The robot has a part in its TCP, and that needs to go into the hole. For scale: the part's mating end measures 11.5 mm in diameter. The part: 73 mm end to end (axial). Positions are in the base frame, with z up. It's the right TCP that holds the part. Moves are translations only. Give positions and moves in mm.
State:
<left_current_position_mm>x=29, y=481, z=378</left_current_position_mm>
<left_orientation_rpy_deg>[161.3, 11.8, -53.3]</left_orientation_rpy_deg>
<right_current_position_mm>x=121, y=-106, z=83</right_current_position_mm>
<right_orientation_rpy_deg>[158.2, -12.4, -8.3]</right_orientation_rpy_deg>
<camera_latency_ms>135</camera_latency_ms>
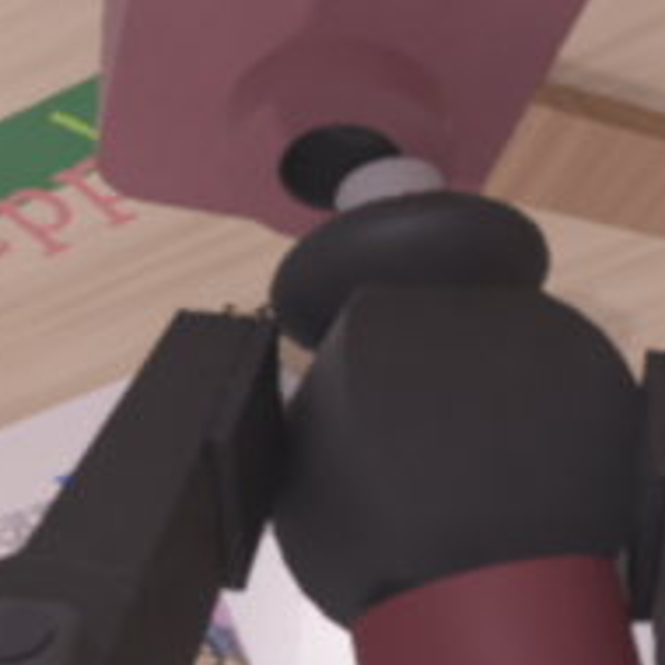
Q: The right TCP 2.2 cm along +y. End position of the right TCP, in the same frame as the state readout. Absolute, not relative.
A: x=121, y=-84, z=83

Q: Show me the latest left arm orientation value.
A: [161.3, 11.8, -53.3]

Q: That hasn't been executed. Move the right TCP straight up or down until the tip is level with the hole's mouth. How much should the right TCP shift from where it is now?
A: x=0, y=0, z=-1
